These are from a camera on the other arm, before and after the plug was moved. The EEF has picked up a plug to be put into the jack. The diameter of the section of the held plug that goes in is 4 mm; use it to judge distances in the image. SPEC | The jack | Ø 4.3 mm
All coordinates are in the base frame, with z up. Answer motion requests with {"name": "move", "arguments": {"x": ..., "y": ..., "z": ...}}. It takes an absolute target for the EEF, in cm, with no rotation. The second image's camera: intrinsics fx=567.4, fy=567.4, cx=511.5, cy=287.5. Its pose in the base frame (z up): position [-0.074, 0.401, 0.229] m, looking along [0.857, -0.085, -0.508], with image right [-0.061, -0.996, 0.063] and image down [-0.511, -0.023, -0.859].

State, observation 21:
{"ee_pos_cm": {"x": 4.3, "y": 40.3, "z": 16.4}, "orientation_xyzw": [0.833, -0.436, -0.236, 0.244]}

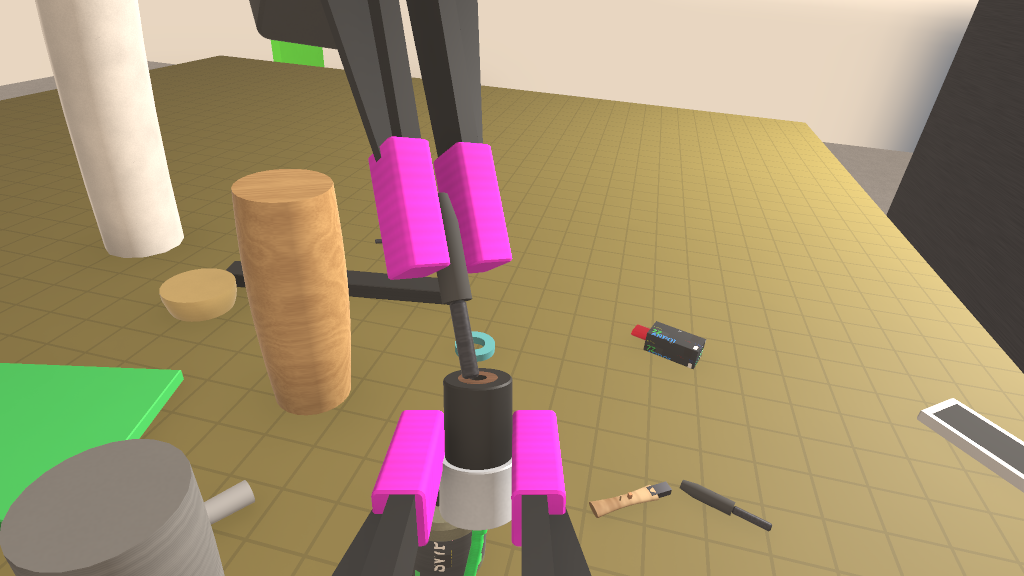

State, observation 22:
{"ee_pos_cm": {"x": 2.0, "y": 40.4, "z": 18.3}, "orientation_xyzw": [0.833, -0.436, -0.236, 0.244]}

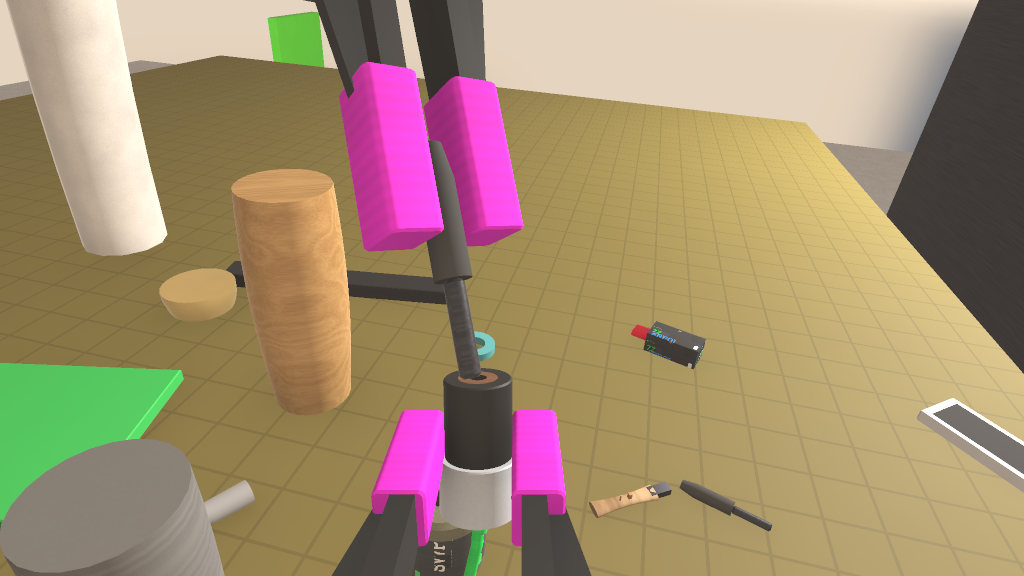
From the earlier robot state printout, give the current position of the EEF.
{"x": 2.0, "y": 40.4, "z": 18.3}
